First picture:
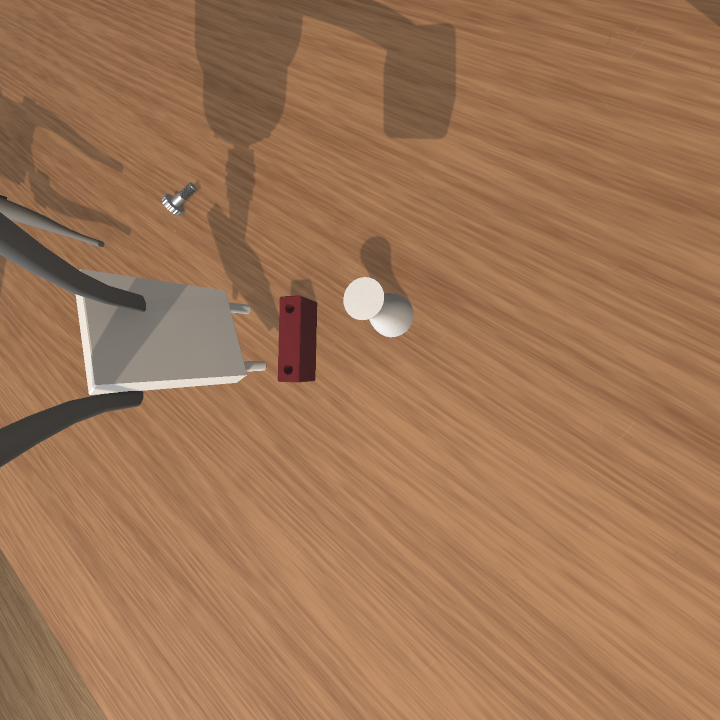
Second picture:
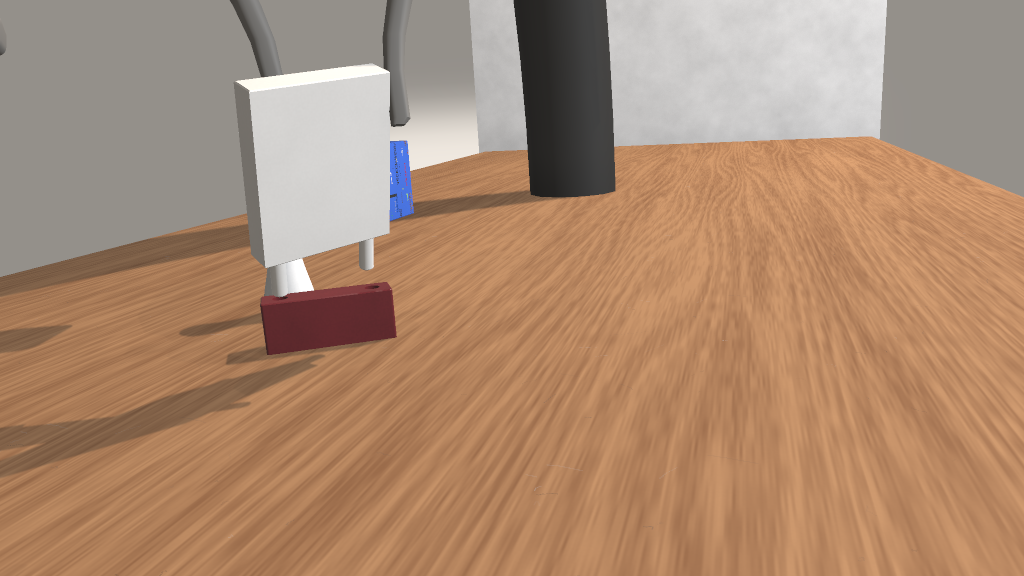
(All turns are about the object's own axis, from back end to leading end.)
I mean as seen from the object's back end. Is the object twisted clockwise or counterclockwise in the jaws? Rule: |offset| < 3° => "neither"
counterclockwise
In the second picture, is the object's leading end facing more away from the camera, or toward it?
away
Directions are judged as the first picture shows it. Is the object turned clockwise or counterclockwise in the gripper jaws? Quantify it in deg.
counterclockwise, 24°
